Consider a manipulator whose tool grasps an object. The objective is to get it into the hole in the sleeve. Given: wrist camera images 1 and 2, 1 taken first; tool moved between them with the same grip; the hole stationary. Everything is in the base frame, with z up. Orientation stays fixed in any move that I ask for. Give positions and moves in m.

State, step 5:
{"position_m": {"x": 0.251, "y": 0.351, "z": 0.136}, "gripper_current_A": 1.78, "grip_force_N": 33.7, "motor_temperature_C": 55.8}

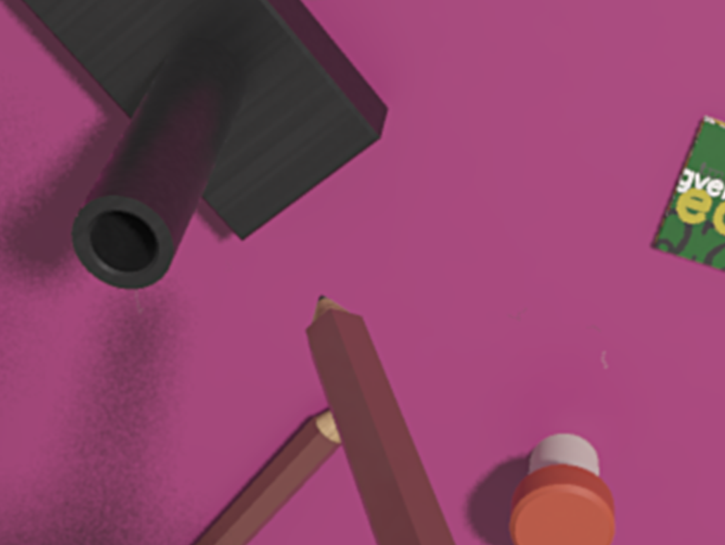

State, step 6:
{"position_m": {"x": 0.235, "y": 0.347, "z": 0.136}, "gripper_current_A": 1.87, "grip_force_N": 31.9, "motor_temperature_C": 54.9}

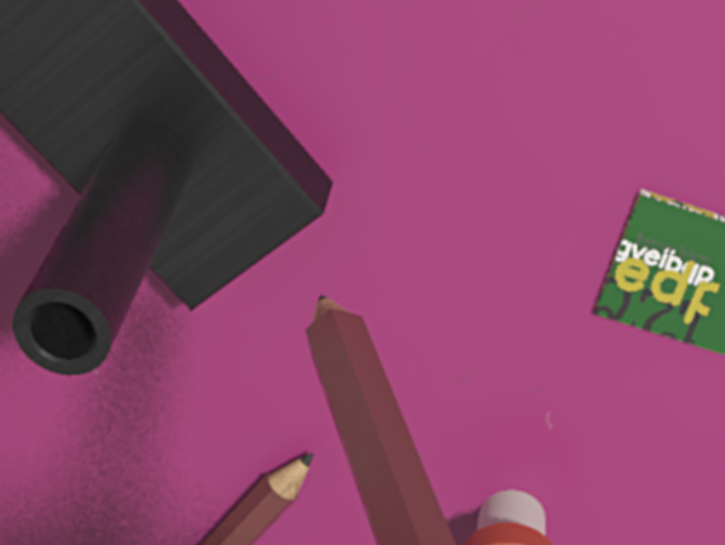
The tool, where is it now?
{"x": 0.235, "y": 0.347, "z": 0.136}

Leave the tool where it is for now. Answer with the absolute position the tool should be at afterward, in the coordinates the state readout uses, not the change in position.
{"x": 0.235, "y": 0.347, "z": 0.136}
